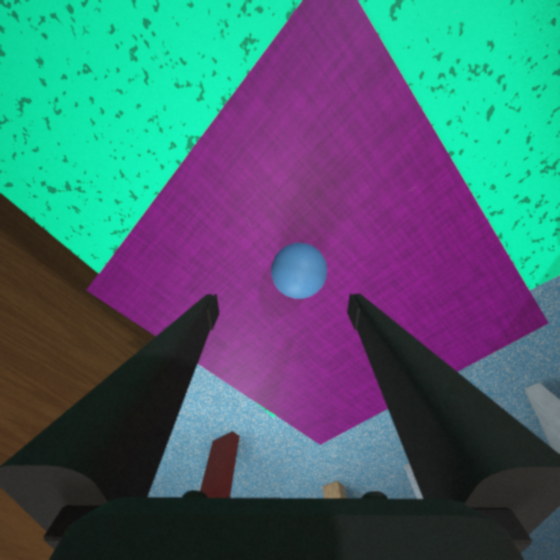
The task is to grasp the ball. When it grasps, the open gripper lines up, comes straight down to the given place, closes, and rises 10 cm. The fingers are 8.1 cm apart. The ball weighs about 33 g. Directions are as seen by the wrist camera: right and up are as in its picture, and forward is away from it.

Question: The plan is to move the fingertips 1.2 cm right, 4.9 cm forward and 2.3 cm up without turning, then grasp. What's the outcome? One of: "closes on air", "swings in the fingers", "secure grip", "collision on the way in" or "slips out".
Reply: secure grip
